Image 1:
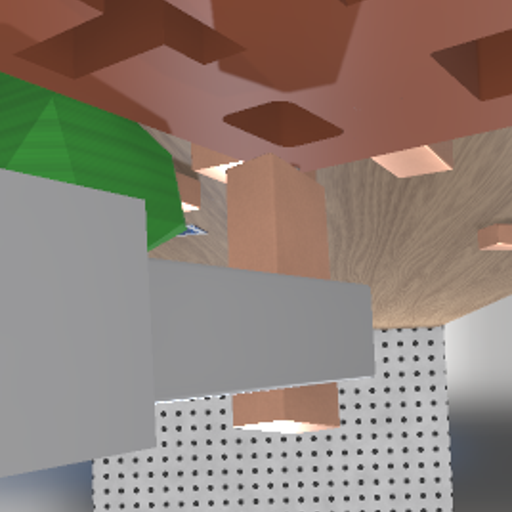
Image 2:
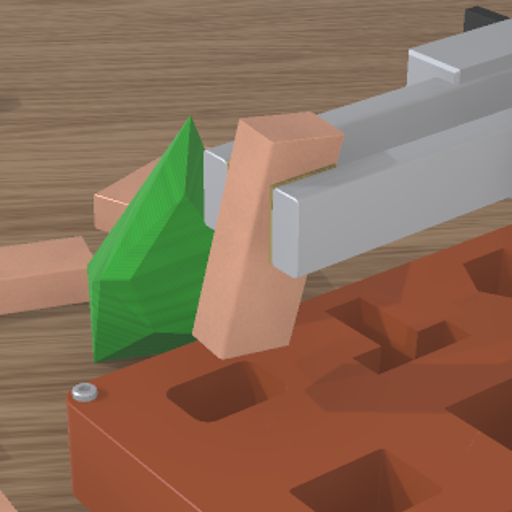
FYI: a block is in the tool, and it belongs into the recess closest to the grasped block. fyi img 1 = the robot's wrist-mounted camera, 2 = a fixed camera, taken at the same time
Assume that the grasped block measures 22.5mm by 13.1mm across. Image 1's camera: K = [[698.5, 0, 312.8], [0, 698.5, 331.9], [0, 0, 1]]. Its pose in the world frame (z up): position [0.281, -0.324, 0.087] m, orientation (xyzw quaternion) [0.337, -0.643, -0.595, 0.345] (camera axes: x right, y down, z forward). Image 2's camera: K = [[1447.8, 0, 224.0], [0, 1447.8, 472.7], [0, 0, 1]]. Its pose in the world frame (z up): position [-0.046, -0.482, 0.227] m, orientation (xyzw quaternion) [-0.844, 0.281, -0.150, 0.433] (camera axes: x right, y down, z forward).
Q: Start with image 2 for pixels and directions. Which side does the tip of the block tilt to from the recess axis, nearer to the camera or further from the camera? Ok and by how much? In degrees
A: 0 degrees

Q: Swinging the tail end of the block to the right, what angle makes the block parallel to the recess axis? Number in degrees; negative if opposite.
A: -11

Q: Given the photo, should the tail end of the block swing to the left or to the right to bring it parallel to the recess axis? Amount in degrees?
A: 11 degrees left

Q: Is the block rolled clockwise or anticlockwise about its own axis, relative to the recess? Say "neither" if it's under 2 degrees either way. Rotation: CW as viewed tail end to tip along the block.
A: neither

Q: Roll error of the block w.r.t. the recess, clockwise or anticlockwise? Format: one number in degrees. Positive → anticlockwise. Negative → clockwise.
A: 0

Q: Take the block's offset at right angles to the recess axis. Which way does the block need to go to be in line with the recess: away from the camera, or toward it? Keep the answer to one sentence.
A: It needs to go toward the camera.
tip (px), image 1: [276, 178]
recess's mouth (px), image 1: [285, 126]
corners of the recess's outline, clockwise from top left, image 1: [214, 118], [284, 97], [349, 133], [285, 149]
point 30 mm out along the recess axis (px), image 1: [290, 251]
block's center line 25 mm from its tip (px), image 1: [281, 281]
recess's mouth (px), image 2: [226, 390]
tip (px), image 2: [240, 339]
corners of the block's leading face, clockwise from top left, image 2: [190, 333], [259, 319], [290, 345], [220, 360]
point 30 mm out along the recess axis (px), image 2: [228, 286]
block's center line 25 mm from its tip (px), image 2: [262, 251]
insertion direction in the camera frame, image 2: [-0.01, 0.81, 0.58]
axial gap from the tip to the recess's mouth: 13.6 mm
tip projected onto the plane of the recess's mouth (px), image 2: [239, 385]
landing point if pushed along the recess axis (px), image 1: [274, 121]
